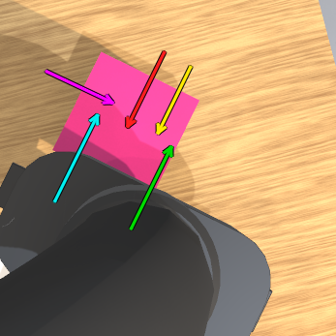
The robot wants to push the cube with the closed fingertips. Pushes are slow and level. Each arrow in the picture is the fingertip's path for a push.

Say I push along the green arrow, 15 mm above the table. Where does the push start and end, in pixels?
From (131, 228) to (171, 147)

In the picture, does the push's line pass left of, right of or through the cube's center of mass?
Right of it

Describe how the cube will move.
It slides, and turns counterclockwise by about 30° (seen from above).
